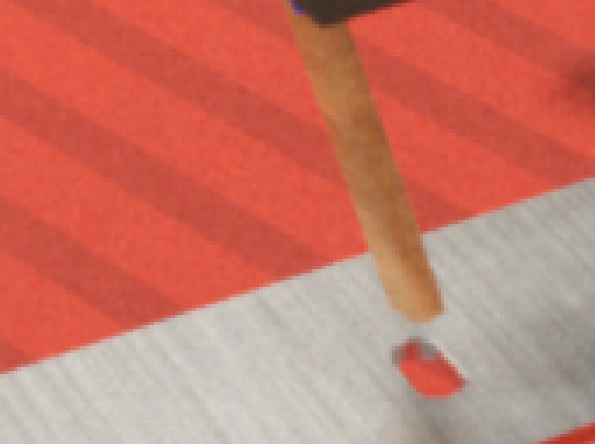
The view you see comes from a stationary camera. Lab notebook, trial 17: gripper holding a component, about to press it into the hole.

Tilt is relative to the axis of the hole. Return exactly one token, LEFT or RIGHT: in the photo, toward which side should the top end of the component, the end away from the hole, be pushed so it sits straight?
RIGHT
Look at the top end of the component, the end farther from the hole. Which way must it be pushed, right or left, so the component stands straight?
Right
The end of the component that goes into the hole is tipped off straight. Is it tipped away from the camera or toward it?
toward
